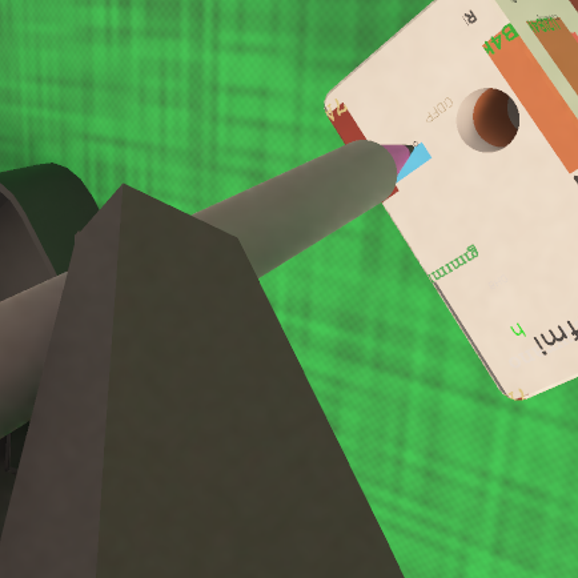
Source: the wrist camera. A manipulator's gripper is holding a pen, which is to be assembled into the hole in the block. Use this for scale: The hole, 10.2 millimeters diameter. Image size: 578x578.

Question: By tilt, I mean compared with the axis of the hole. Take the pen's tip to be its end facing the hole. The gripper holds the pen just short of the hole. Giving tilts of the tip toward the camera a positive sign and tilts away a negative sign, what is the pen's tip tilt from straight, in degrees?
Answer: -9°

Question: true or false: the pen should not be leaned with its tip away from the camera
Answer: true

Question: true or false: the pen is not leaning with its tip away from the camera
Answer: false

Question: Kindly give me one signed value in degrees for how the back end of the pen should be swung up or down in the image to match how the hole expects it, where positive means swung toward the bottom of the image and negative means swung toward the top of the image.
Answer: -5°

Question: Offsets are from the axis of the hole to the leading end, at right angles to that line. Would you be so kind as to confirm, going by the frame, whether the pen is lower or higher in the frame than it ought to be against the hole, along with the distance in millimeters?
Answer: Lower, 0.9 mm
